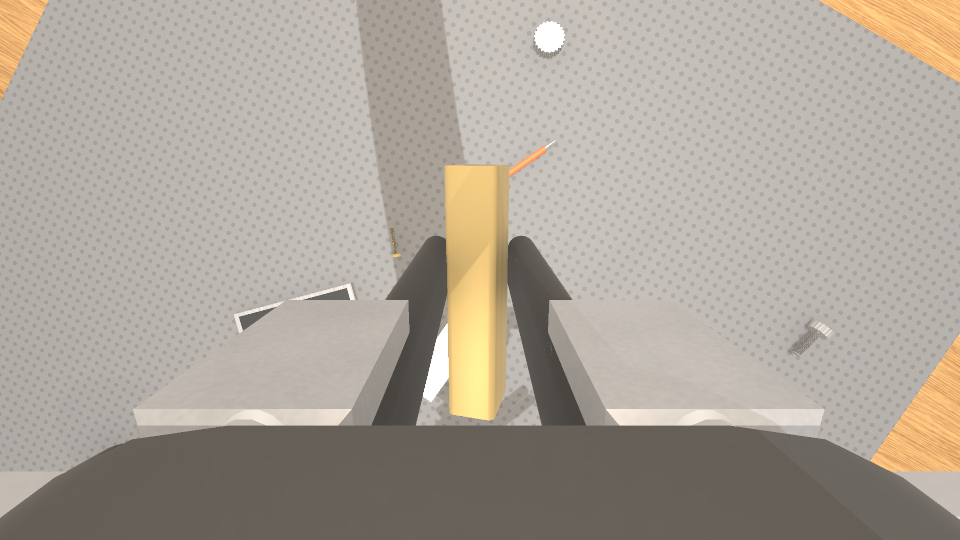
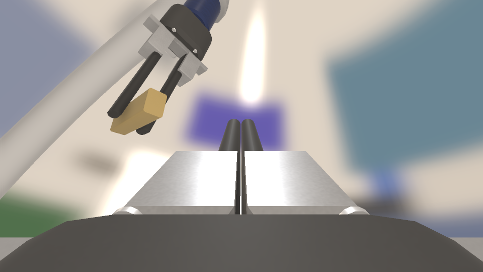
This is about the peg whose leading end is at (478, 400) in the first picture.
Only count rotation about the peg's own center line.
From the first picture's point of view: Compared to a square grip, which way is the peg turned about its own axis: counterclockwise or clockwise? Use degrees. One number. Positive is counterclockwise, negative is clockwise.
-15
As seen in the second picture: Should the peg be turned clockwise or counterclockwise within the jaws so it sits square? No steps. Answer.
clockwise
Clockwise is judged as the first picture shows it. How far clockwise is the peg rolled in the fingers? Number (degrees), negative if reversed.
+15
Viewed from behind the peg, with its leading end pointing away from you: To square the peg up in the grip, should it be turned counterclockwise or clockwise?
counterclockwise
